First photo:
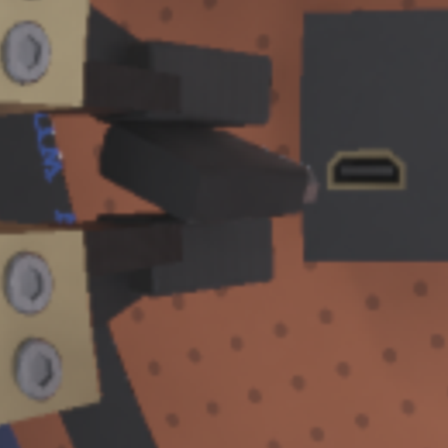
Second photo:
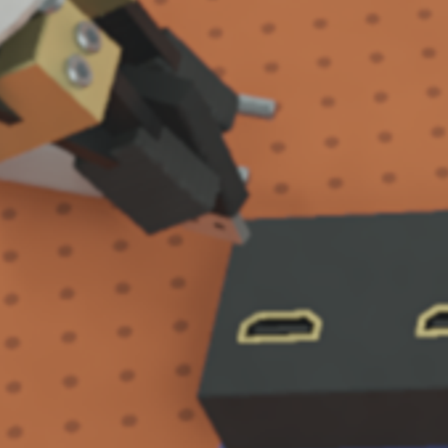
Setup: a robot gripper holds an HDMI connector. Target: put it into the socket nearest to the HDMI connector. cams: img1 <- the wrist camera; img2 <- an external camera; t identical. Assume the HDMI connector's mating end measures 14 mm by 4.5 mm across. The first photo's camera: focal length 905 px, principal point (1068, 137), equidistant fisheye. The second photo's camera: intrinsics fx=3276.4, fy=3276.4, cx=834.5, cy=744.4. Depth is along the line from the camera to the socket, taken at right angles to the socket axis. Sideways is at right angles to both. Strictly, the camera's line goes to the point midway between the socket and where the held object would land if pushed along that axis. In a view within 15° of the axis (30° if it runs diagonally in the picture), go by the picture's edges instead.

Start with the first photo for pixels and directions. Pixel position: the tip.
(283, 171)
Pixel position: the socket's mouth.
(365, 170)
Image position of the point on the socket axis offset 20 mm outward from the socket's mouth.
(322, 172)
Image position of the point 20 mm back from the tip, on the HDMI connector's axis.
(222, 171)
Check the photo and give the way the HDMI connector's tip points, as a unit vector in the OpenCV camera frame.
[-0.38, 0.03, 0.92]
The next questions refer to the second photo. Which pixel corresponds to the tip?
(218, 228)
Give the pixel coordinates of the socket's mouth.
(280, 326)
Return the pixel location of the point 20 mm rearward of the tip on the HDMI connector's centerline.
(184, 157)
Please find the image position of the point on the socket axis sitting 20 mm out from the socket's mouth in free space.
(248, 262)
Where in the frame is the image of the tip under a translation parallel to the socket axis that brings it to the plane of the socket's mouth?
(267, 325)
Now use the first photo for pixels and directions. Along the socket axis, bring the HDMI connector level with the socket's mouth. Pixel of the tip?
(352, 168)
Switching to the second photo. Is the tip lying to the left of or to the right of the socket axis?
Left
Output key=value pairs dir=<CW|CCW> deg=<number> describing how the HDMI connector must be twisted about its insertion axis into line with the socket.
dir=CCW deg=20
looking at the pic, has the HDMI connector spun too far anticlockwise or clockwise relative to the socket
clockwise
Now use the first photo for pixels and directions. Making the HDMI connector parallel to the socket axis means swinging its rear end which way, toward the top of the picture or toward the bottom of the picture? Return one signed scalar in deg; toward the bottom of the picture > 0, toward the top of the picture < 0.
1
